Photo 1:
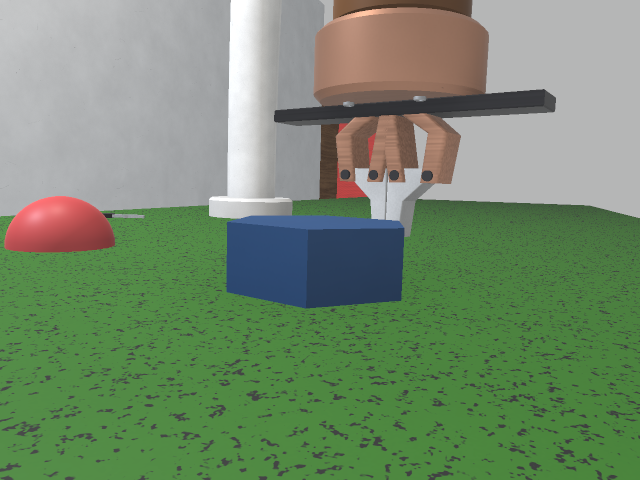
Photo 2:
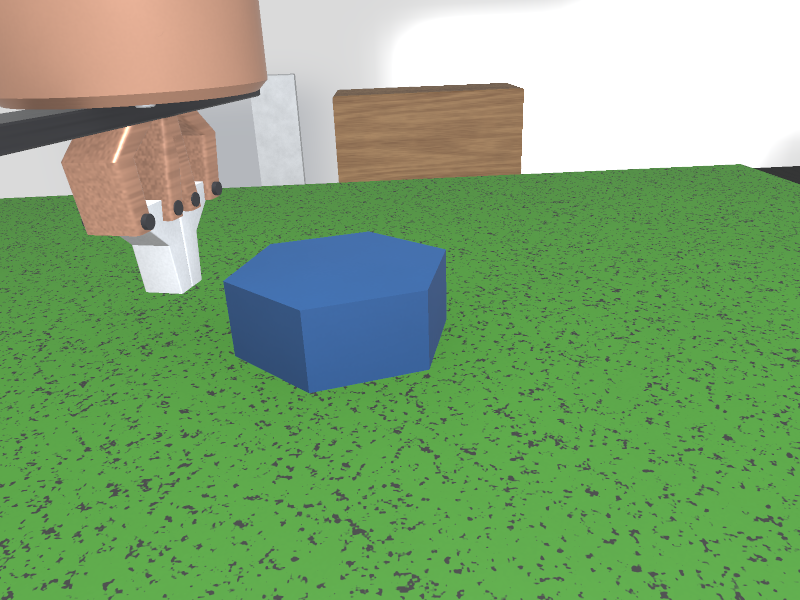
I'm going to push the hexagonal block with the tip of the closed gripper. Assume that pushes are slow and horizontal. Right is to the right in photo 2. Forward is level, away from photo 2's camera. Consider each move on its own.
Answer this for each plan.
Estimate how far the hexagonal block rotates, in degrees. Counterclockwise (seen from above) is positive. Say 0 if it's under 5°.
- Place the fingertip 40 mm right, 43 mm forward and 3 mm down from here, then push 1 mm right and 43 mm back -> 17
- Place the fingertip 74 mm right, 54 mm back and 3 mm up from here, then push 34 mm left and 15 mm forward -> -25
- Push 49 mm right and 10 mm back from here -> 0
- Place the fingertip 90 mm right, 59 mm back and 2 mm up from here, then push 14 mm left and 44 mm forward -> 26
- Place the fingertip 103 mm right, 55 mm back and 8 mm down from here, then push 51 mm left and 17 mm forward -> -23
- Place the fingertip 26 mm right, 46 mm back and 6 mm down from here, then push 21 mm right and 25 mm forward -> 0
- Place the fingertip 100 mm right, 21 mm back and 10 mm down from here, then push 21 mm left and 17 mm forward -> 7
